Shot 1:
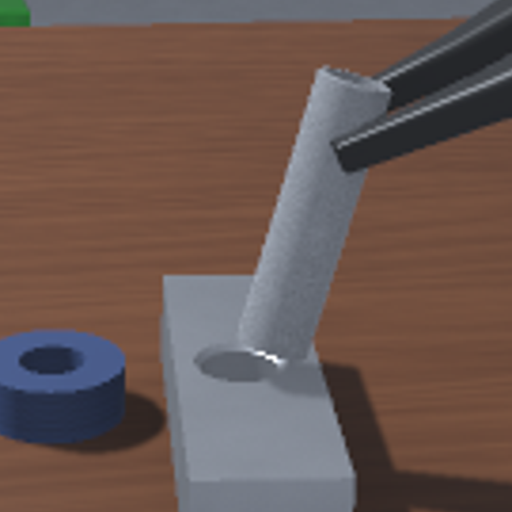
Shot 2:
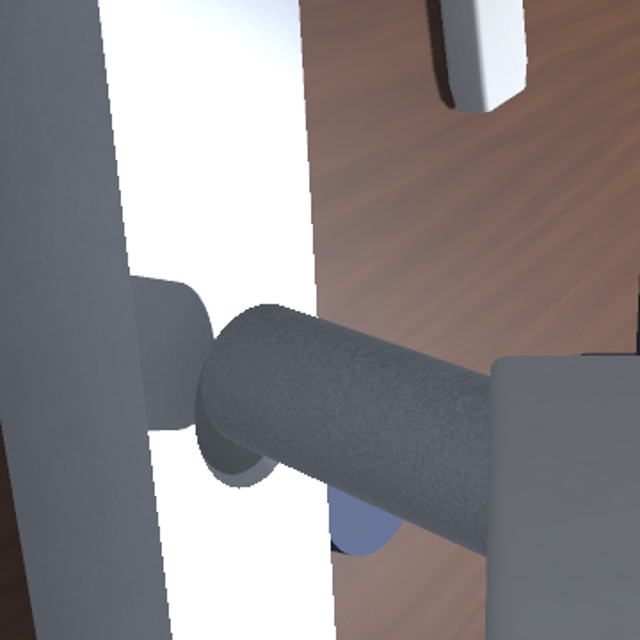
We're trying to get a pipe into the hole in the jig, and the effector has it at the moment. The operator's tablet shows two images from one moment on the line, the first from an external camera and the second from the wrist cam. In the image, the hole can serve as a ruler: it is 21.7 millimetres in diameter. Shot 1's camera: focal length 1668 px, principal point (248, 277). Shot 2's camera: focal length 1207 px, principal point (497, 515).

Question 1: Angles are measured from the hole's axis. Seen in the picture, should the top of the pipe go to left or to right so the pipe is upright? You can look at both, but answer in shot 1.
left
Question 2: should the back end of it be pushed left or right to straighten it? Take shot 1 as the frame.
left
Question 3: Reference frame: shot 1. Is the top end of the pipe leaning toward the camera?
No
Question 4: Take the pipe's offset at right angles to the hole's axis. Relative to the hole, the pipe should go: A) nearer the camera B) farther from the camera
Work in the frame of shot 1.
B
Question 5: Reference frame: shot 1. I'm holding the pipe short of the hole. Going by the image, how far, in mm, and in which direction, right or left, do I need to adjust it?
8.6 mm, left
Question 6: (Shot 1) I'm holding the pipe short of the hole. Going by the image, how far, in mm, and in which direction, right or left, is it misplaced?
8.6 mm, right
